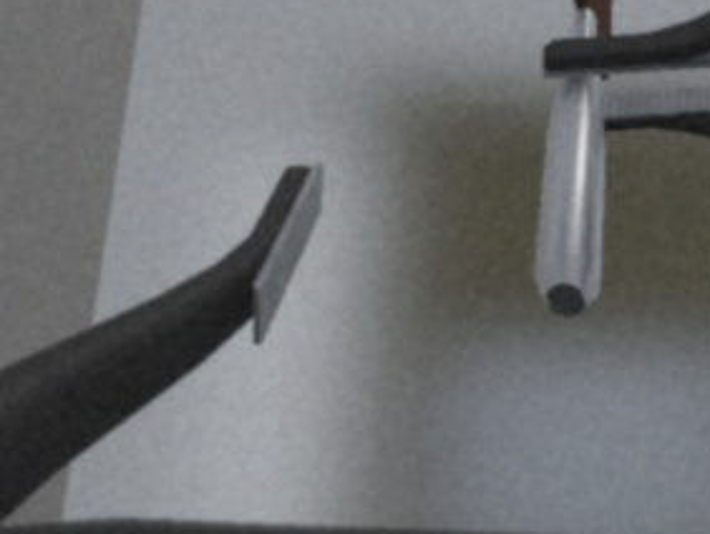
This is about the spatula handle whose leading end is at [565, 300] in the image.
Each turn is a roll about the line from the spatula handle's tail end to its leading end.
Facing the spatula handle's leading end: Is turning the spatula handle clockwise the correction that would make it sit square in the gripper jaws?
yes
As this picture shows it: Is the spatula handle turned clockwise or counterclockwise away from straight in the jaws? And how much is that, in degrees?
7 degrees counterclockwise
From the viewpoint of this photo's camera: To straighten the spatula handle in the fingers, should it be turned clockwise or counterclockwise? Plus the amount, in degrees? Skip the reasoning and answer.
7 degrees clockwise
